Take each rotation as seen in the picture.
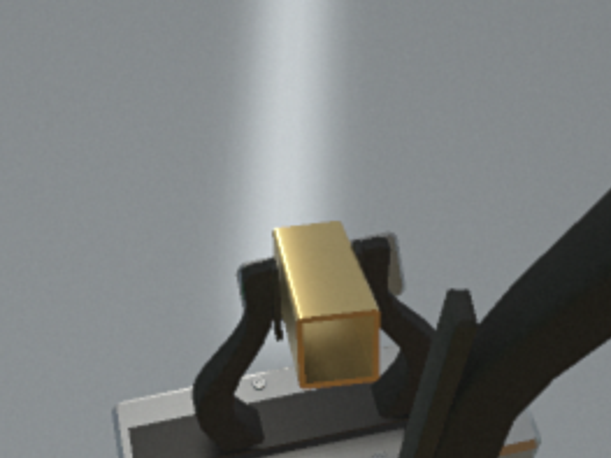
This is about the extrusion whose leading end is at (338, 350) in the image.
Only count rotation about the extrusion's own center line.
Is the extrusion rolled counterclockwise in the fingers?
No
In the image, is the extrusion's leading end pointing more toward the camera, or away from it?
Toward
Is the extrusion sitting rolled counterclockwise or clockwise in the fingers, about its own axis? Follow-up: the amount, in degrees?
Clockwise, 4 degrees
